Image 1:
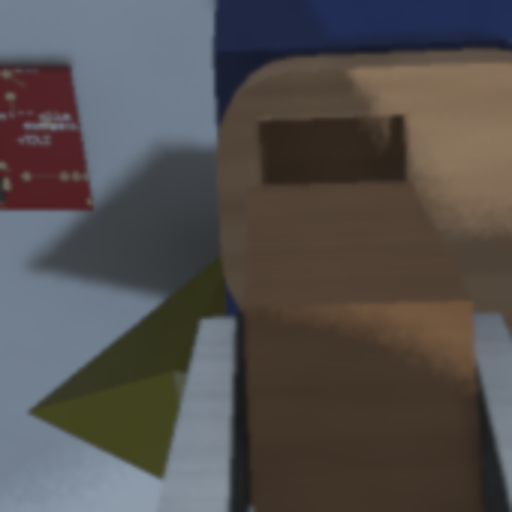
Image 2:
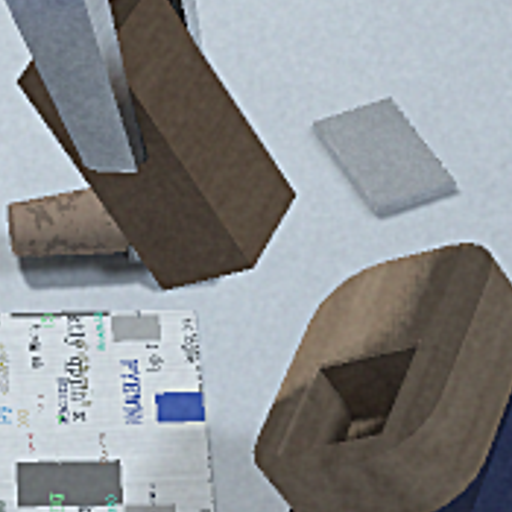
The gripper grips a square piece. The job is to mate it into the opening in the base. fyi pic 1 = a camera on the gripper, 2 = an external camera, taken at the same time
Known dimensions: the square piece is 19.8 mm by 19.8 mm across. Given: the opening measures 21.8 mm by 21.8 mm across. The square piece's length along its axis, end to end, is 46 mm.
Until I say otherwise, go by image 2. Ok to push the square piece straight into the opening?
No. Swing the square piece's back end 2.8° left and 2.9° to the near side, pivoting on its leading end. Then guide it straight in.
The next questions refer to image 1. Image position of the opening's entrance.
(335, 192)
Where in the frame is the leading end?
(333, 267)
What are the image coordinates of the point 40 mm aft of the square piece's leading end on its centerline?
(357, 393)
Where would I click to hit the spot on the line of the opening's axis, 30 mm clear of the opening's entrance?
(332, 246)
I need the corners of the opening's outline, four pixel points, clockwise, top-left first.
(258, 120), (404, 115), (413, 265), (266, 268)
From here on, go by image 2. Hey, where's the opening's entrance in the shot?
(347, 398)
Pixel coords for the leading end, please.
(229, 243)
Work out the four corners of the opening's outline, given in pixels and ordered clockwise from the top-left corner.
(317, 366), (416, 344), (379, 432), (279, 452)
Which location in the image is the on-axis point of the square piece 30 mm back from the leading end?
(137, 108)
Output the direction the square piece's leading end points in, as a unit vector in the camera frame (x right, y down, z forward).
[0.57, 0.72, 0.40]
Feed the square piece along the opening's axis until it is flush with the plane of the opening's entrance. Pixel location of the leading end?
(348, 397)
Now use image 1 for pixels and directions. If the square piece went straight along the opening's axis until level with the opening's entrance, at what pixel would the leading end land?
(336, 192)
